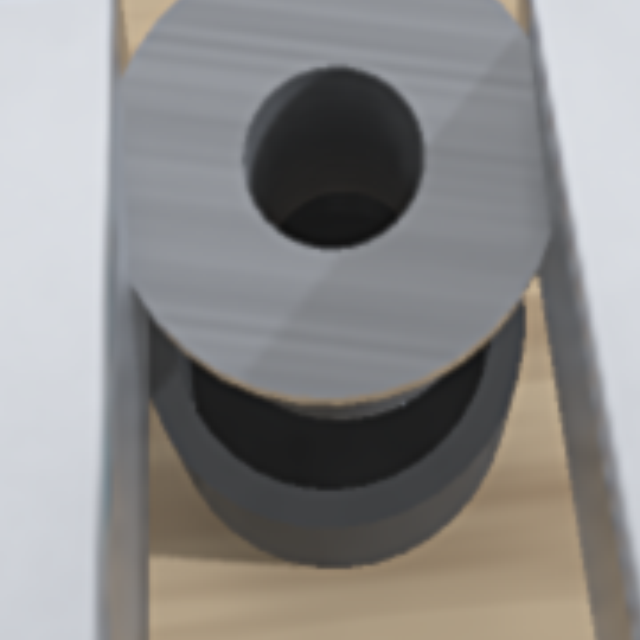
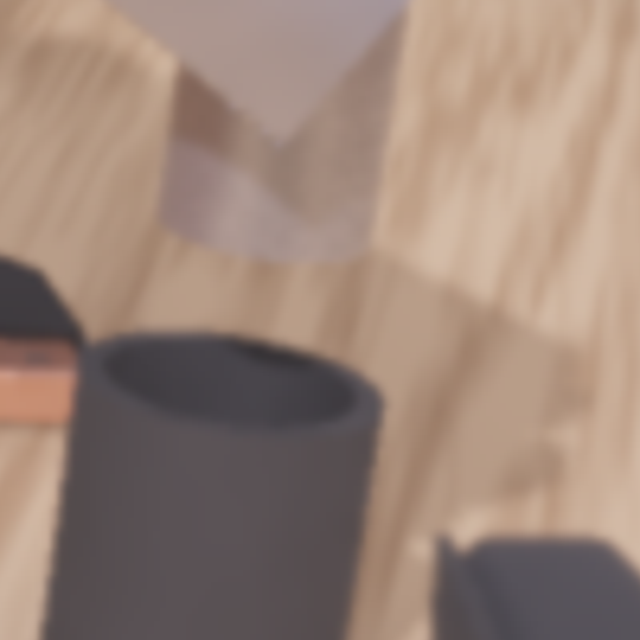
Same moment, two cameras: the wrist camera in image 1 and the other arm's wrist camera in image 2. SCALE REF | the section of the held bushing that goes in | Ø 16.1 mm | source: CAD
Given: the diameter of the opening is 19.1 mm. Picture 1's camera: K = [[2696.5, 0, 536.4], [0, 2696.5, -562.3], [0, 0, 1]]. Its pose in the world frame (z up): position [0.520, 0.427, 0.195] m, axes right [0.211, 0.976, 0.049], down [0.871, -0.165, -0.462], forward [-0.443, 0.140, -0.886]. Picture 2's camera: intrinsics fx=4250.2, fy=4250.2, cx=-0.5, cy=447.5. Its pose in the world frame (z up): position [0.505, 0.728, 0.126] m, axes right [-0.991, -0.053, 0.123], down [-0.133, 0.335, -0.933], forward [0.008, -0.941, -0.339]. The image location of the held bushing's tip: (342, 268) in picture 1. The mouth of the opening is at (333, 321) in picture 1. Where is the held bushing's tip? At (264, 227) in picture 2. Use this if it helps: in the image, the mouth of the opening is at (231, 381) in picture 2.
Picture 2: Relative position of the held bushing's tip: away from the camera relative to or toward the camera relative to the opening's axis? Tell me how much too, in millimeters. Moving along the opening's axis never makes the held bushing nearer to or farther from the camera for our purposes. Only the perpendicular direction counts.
Toward, 1 mm
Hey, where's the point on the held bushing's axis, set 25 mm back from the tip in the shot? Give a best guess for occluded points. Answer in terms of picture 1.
(335, 170)
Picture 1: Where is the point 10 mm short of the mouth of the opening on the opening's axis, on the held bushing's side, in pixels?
(330, 291)
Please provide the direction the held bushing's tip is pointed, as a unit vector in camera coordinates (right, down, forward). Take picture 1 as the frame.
[-0.05, 0.46, 0.89]
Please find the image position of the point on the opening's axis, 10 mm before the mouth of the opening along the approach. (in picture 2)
(250, 253)
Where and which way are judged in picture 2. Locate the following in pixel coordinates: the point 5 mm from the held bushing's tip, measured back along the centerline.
(274, 162)
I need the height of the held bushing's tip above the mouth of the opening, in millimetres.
12 mm
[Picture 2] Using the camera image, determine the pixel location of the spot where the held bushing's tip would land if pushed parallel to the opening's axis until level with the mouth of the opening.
(240, 386)
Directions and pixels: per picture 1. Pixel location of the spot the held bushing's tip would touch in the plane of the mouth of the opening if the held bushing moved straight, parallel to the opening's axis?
(345, 307)
